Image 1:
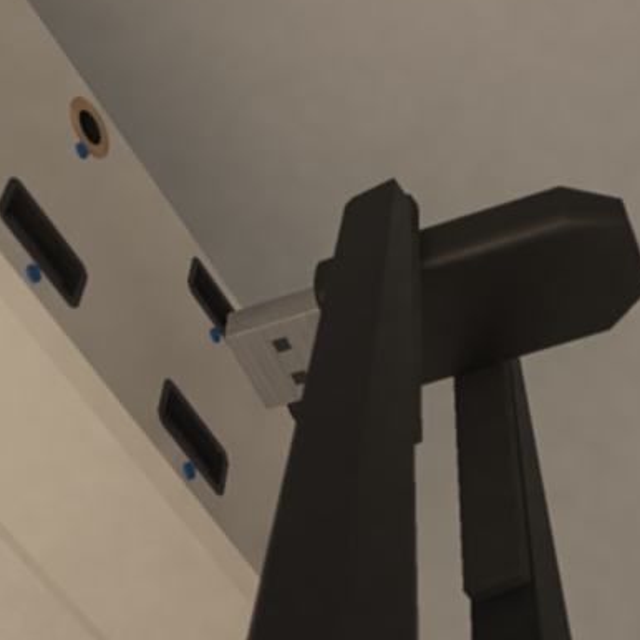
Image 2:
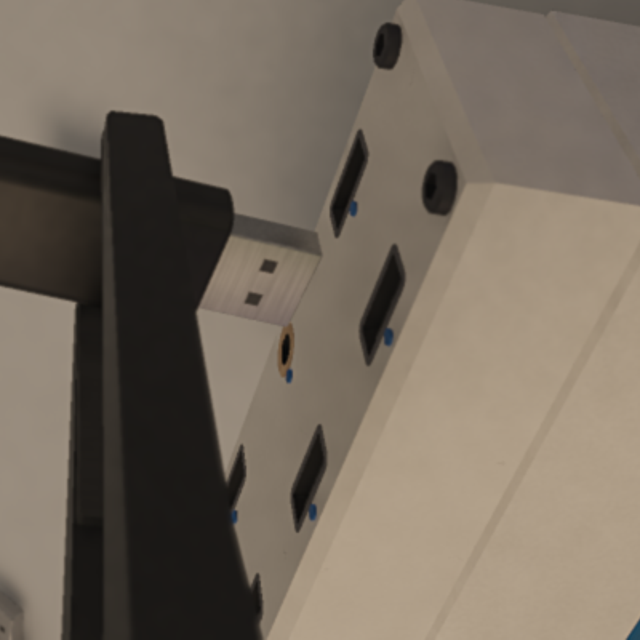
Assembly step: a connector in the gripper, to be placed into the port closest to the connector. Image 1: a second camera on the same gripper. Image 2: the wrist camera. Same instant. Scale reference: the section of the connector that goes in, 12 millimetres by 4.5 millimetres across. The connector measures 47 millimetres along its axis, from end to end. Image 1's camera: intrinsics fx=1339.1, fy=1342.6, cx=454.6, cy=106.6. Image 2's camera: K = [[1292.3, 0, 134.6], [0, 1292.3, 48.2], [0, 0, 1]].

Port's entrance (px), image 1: [194, 437]
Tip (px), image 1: [247, 362]
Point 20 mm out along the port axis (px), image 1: [349, 378]
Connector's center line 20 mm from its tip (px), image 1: [407, 313]
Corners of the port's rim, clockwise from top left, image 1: [169, 386], [223, 457], [218, 488], [162, 416]
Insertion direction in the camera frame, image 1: [-0.91, 0.37, 0.19]
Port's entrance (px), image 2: [381, 305]
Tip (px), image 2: [302, 280]
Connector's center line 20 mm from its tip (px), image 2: [145, 244]
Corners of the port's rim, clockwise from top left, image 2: [393, 251], [402, 280], [369, 358], [361, 328]
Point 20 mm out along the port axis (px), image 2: [216, 281]
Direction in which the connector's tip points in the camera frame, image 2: [0.95, 0.24, 0.17]
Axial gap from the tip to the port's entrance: 7.9 mm
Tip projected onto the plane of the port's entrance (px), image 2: [364, 289]
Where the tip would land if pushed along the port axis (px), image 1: [188, 384]
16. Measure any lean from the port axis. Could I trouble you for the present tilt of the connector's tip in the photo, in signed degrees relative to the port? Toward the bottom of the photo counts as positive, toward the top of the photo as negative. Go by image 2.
+4°
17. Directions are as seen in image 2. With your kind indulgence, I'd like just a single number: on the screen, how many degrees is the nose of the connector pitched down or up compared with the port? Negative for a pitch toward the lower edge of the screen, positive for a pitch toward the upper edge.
-4°
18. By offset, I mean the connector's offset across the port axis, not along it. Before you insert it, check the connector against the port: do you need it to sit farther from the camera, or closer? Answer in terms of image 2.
Closer
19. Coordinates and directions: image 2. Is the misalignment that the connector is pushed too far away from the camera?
Yes
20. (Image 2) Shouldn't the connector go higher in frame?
No
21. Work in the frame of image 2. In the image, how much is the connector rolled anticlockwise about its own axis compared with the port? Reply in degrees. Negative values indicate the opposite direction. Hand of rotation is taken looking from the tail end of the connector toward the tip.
1
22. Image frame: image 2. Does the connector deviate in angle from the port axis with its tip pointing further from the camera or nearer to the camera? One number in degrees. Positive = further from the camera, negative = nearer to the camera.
3
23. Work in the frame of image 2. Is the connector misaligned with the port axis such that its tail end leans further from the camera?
No
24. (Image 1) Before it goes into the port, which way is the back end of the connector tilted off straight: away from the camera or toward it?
The back end is tilted 3° away from the camera.
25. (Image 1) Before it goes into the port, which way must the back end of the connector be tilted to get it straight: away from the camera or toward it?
The back end must be tilted 3° toward the camera.
